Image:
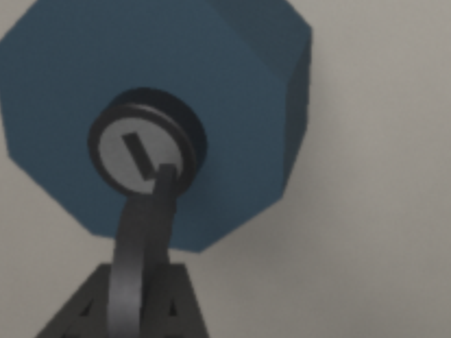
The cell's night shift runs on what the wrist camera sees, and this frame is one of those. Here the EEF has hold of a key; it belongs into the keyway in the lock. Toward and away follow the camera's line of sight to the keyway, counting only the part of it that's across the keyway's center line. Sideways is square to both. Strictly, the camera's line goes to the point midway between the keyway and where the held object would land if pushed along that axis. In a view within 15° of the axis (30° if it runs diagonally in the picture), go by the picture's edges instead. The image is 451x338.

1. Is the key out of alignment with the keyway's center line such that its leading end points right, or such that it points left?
left
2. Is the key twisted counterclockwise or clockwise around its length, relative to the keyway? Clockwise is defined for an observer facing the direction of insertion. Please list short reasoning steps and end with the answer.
Across its leading end, its midline runs from (163, 177) to (177, 177)
Matched to the keyway, that would run from (163, 180) to (177, 175)
So it's rolled about 21° clockwise
So: clockwise
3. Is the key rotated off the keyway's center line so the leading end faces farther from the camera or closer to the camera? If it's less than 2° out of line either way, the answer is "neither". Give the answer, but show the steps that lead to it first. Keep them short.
Leading end at (170, 177)
30 mm back along its center line: (144, 293)
If it were straight, that would be at (94, 301)
The difference has a component of 28.0 px closer to the camera
At about 5.29 px/mm, that's 28.0 / 5.29 = 5.3 mm
Its back end leans asin(5.3 / 30) = 10° that way, so its leading end points farther from the camera
So: farther
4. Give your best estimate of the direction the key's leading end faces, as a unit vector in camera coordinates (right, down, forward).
[0.00, -0.42, 0.91]
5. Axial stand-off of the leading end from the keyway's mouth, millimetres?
0.5 mm
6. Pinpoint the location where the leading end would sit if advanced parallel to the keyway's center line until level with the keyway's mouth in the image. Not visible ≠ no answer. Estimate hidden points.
(171, 176)
